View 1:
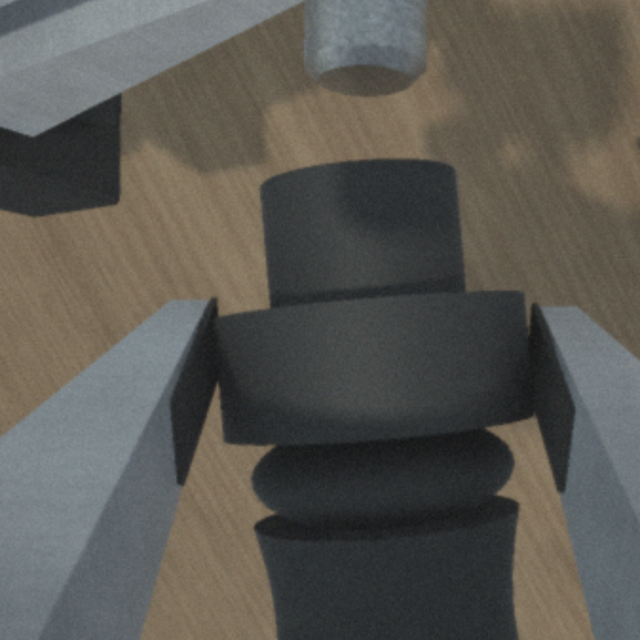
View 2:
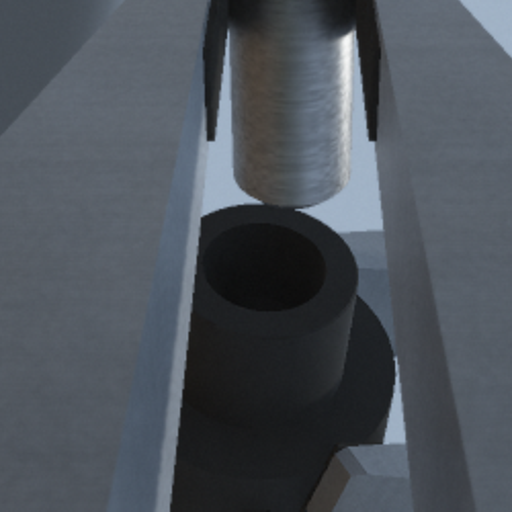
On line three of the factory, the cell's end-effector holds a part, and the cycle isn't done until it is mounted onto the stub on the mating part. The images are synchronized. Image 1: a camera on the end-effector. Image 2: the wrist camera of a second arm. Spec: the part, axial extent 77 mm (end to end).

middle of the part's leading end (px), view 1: [357, 179]
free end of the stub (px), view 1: [365, 81]
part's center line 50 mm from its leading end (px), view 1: [387, 525]
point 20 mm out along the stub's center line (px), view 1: [362, 224]
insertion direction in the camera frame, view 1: [0.02, -1.00, 0.05]
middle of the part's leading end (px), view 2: [264, 265]
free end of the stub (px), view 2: [292, 181]
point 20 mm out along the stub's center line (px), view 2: [292, 289]
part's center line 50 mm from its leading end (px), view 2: [239, 483]
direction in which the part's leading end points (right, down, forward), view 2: [0.09, -0.87, -0.48]
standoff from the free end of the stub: 12.5 mm
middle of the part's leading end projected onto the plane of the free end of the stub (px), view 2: [263, 195]
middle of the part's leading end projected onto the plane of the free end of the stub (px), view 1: [359, 93]

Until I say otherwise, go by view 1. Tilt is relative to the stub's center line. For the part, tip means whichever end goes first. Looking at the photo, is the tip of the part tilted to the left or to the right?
To the left.

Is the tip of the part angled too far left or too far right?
Too far left

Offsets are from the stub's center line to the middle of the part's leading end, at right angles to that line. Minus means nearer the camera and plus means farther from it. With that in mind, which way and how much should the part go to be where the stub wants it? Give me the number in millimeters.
-5.2 mm

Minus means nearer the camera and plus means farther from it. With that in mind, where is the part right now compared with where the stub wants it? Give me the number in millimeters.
+5.2 mm

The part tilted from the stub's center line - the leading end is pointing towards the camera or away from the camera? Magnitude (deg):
towards, 3.1°

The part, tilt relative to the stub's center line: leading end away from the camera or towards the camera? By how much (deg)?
towards, 3.1°
